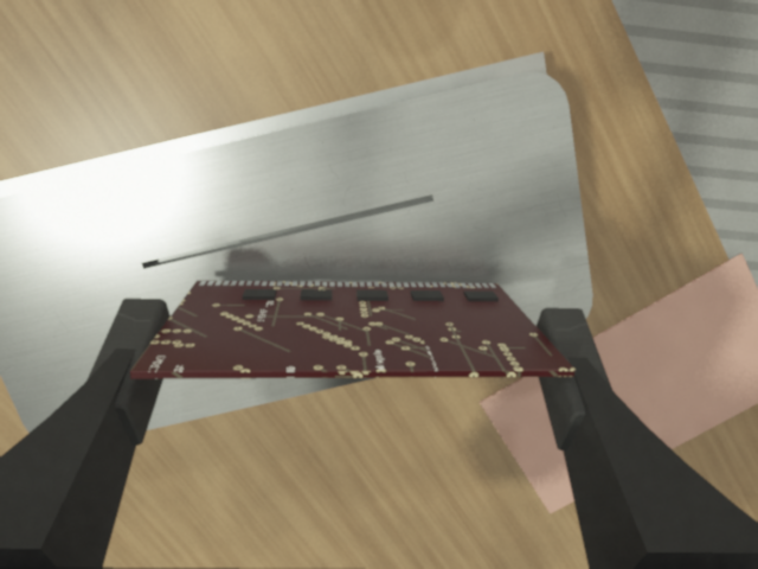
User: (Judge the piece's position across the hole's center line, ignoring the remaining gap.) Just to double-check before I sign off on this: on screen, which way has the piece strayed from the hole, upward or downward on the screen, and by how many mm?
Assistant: Downward, 13.7 mm

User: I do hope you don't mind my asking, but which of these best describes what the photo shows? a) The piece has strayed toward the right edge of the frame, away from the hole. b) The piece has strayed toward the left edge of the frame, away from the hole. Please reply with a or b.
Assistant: a

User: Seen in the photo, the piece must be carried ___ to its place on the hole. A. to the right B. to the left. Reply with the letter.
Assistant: B

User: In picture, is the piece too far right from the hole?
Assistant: Yes

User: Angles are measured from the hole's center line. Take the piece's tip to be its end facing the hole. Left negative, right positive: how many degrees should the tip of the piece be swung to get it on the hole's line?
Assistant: 2°

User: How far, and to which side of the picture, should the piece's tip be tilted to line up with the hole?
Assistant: 2° to the right

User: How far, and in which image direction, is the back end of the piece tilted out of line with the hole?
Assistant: 2° to the right

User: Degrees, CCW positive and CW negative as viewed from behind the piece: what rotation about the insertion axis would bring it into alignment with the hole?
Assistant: 15°

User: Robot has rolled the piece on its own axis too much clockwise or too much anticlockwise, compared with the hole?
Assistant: clockwise

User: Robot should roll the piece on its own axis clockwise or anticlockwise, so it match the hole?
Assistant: anticlockwise

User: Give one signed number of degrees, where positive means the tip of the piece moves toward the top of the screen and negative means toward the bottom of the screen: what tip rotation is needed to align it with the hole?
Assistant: -2

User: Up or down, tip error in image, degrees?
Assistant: Up 2°
